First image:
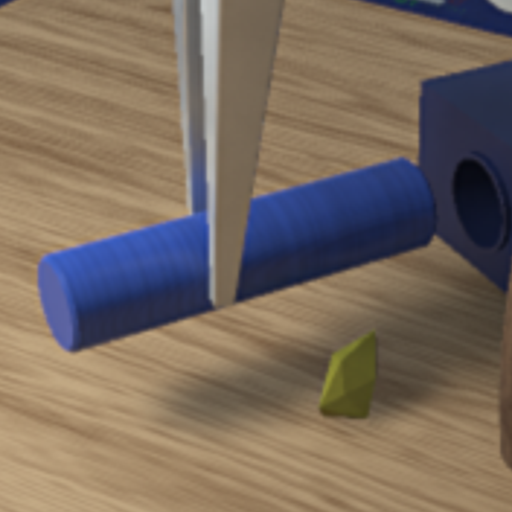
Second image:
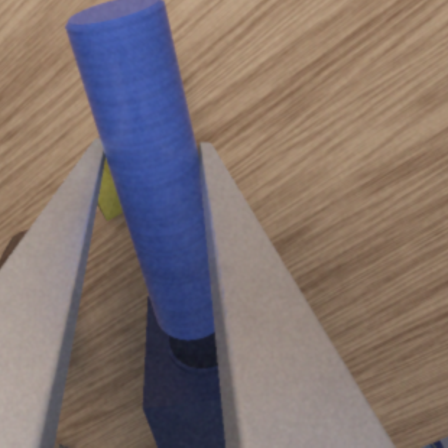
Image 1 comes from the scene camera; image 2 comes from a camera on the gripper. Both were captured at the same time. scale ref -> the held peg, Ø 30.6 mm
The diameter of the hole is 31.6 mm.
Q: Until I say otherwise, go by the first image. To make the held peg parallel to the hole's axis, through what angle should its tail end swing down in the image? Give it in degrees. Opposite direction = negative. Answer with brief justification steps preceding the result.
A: Tip at (415,201)
50 mm back along its center line: (278,241)
If it were straight, that would be at (278,237)
The difference has a component of 3.3 px down in the image
At about 3.17 px/mm, that's 3.3 / 3.17 = 1.0 mm
Its tail end leans asin(1.0 / 50) = 1° that way, so its tip points up in the image
Answer: -1

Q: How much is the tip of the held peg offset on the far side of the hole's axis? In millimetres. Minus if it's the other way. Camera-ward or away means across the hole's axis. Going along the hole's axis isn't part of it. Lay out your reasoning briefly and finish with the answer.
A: The first image: tip at (415,201), hole at (477,203)
The second image: tip at (193,309), hole at (204,334)
Let g be the gap along the axis, d the offset away from the first image's camera, and s the offset downward in the first image
s ≈ -5.9 mm
In the first image it looks 19.4 mm out along the axis: 0.87 g + 0.48 d = 19.4
In the second image it looks -1.6 mm across the axis (right is positive): 0.92 d - 0.4 s = -1.6
Solving: g = 24.7 mm, d = -4.3 mm
Answer: -4.3

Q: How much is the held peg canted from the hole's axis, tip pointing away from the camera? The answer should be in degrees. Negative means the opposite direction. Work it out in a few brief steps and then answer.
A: If it were straight, the held peg would be seen about 63° from end-on
It's seen about 64° from end-on
Its tail end leans 64 - 63 = 1° away from the camera, so its tip points towards the camera
Answer: -1

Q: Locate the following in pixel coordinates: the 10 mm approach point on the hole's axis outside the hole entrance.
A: (451,210)

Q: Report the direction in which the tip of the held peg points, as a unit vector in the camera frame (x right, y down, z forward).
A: [0.84, -0.25, 0.48]

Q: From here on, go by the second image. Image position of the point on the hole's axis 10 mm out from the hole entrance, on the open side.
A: (200,318)

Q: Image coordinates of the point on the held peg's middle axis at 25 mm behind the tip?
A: (180,262)

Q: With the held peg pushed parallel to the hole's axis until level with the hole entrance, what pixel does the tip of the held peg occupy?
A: (204,349)

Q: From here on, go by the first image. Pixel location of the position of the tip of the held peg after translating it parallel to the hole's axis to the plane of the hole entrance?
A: (478,184)
